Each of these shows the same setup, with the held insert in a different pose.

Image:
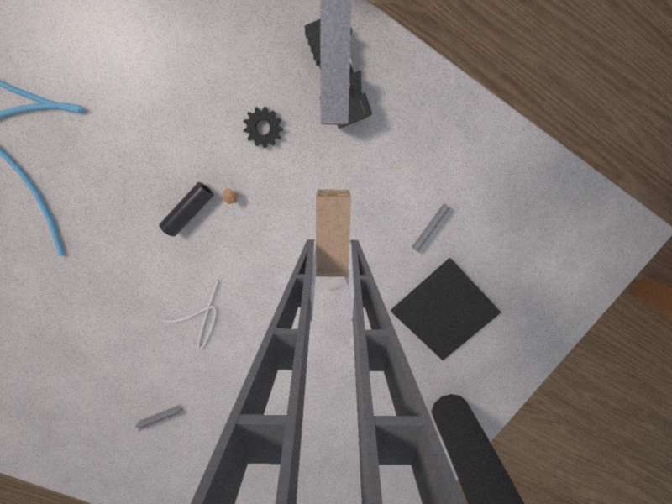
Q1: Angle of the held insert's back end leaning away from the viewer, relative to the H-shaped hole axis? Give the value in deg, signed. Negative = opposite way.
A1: 0

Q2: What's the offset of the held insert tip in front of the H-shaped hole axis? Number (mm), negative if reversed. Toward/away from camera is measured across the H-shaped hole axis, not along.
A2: 0.0

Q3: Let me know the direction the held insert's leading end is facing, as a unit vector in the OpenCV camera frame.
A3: [-0.02, 0.93, 0.38]

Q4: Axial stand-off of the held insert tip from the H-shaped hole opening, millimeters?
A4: 24.9 mm

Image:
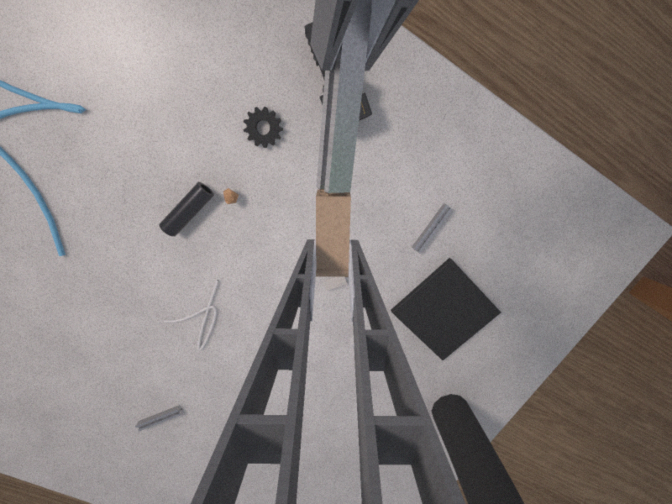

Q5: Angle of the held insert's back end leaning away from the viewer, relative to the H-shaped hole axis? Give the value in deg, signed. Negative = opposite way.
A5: 0

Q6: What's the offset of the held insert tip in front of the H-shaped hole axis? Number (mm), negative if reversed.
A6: 2.4

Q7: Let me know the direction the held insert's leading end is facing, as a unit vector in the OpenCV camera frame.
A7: [-0.10, 0.92, 0.38]

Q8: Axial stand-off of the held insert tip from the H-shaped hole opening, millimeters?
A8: 1.4 mm

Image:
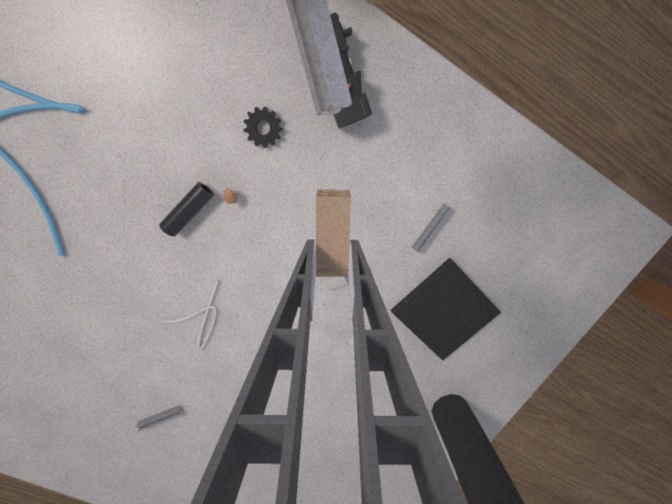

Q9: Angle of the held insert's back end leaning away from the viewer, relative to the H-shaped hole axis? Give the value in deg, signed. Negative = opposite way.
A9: 12

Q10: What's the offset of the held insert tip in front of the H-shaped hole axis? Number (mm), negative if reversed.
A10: -2.6

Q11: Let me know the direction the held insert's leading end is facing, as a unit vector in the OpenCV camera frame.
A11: [0.26, 0.95, 0.17]

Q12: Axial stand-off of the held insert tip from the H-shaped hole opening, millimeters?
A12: 29.5 mm

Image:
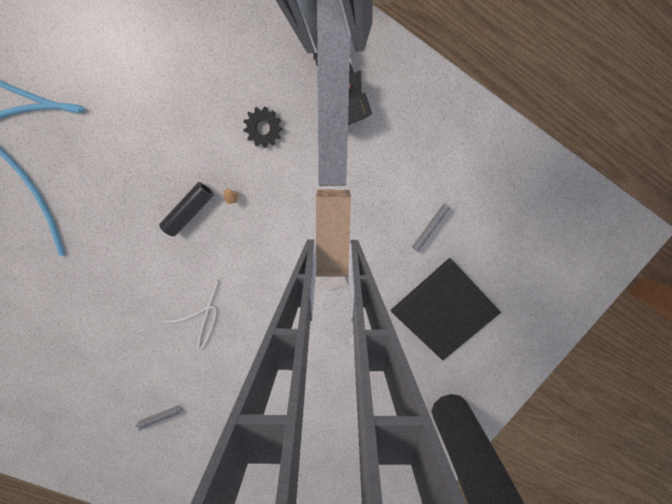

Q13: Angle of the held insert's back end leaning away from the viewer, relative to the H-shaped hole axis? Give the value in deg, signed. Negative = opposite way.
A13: 0

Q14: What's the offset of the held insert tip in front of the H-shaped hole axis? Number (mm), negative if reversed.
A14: 10.4

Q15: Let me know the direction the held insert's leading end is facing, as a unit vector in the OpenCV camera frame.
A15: [-0.01, 0.92, 0.38]

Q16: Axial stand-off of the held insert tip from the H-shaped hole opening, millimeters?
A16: 5.6 mm

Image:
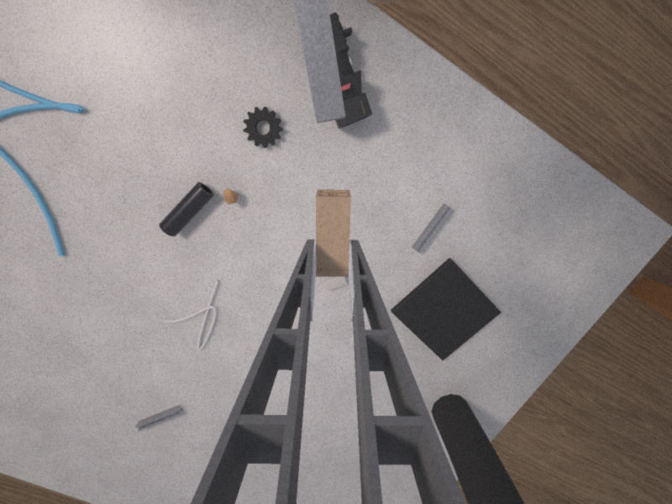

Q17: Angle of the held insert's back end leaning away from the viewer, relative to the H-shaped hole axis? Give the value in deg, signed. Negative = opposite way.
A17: 0

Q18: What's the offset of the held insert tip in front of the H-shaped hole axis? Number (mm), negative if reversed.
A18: 8.3

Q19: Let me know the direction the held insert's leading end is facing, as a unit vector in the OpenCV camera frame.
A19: [0.17, 0.91, 0.38]

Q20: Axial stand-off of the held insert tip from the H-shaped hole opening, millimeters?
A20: 26.3 mm

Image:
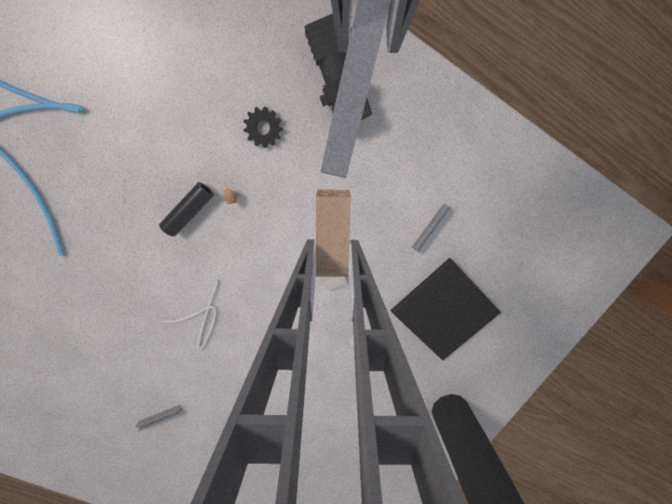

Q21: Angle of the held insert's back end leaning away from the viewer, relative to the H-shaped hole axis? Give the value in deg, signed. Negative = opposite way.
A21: 0

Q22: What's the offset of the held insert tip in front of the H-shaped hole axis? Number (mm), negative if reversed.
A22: 3.6

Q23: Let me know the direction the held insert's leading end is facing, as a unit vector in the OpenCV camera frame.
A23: [-0.24, 0.90, 0.36]

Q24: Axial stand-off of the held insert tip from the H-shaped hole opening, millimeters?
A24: 8.0 mm

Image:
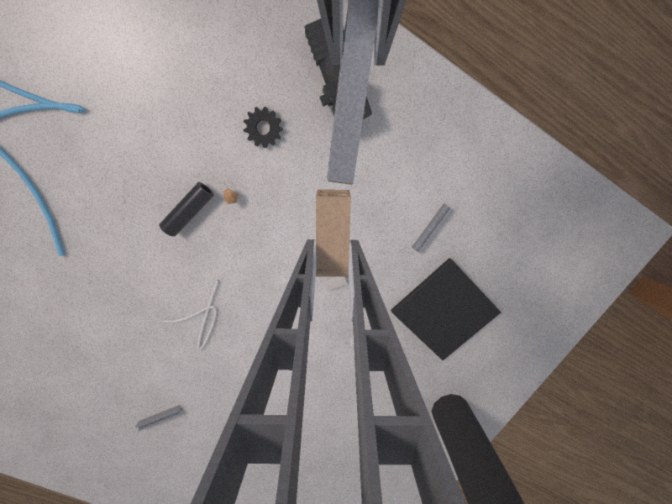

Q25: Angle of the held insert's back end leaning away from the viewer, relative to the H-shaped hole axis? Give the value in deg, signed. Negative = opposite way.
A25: 4

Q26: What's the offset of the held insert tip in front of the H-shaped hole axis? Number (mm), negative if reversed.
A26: 1.2

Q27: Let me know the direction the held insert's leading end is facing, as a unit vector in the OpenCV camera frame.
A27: [-0.13, 0.94, 0.31]

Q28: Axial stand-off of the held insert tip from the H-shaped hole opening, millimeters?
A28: 4.6 mm

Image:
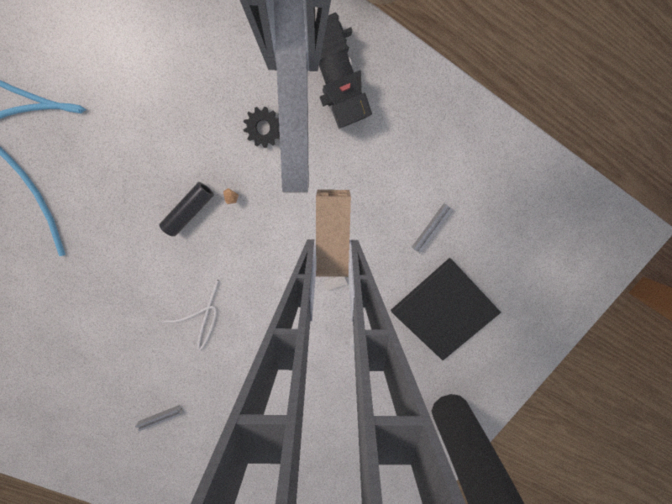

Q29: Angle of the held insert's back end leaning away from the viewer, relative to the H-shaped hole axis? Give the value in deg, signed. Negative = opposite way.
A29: -2

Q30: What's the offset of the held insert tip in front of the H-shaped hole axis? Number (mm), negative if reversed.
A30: 0.3

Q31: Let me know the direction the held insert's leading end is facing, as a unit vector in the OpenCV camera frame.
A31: [-0.02, 0.91, 0.41]

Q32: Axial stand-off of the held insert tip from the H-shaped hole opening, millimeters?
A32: 1.2 mm
